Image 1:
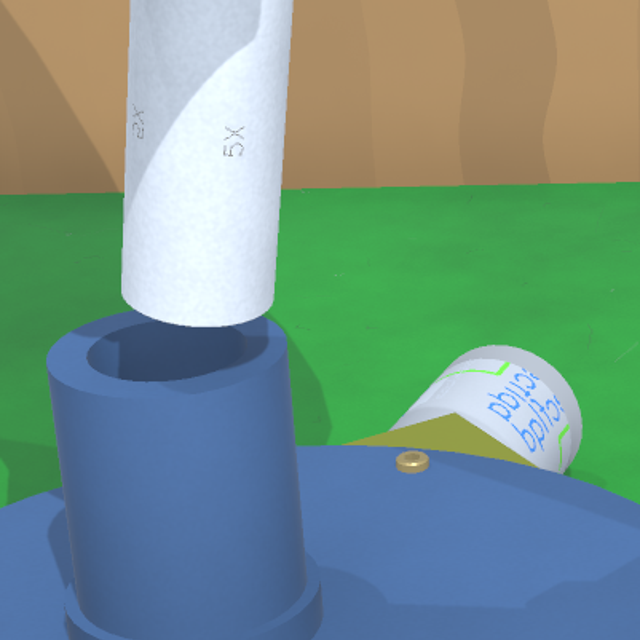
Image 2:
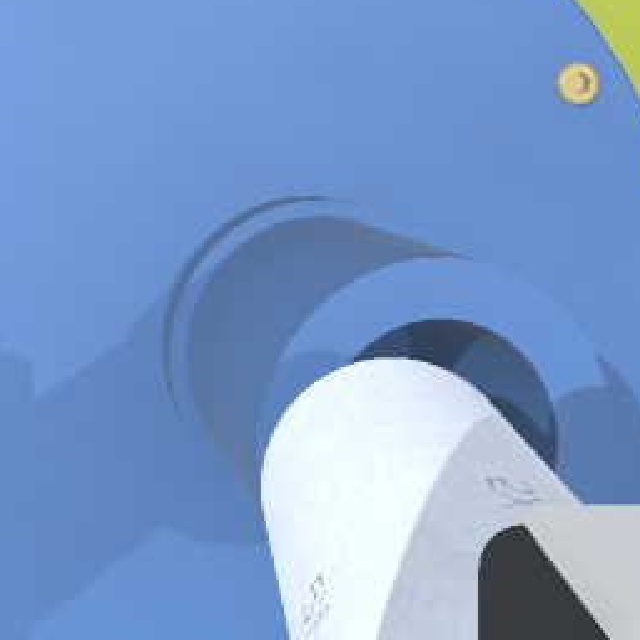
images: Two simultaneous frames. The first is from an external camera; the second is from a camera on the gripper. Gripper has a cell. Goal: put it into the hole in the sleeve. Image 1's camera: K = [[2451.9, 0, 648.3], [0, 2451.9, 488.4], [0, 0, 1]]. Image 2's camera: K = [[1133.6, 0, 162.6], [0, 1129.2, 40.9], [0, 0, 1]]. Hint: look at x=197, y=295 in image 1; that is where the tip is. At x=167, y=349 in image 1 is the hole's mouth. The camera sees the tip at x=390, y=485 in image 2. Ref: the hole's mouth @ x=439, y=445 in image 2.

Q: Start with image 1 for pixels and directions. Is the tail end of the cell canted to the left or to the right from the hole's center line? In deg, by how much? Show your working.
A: Tip at x=197, y=295
30 mm back along its center line: x=207, y=93
If it were straight, that would be at x=176, y=87
The difference has a component of 30.1 px to the right
At about 7.57 px/mm, that's 30.1 / 7.57 = 4.0 mm
Its tail end leans asin(4.0 / 30) = 8° that way, so its tip points to the left
So: 8° right
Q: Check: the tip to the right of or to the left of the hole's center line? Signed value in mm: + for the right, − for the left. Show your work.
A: Tip at x=197, y=295, hole at x=167, y=349
Gap along the axis ≈ 10.5 mm
Pushed straight in, it lands at x=204, y=364
Its miss has a component of 35.5 px to the right
Scale that way ≈ 7.13 px/mm
Offset = 35.5 / 7.13 = 5.0 mm
So: 5.0
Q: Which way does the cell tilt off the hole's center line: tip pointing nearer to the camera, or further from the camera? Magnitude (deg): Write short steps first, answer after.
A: If it were straight, the cell would be seen about 69° from end-on
It's seen about 64° from end-on
Its tail end leans 69 - 64 = 5° nearer to the camera, so its tip points further from the camera
So: 5° further
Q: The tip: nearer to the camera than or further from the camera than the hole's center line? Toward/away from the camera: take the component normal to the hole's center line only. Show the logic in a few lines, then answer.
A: Image 1: tip at x=197, y=295, hole at x=167, y=349
Image 2: tip at x=390, y=485, hole at x=439, y=445
Let g be the gap along the axis, d the offset away from image 1's camera, and s the offset to the right in image 1
s ≈ 5.0 mm
In image 1 it looks 7.1 mm out along the axis: 0.92 g + 0.38 d = 7.1
In image 2 it looks -1.3 mm out along the axis: 0.45 g + 0.89 d = -1.3
Solving: g = 10.5 mm, d = -6.8 mm
So: nearer
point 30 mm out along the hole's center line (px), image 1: x=145, y=149
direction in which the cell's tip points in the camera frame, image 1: [-0.13, 0.86, 0.49]
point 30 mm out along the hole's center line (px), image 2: x=618, y=582
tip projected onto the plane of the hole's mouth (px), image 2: x=350, y=446
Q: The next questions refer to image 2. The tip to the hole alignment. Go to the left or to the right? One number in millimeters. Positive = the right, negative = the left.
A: 8.4
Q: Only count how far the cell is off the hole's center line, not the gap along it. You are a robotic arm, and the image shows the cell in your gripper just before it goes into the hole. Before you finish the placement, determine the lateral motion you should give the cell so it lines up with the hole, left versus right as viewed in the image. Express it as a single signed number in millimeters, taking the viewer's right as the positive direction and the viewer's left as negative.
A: +8.4 mm
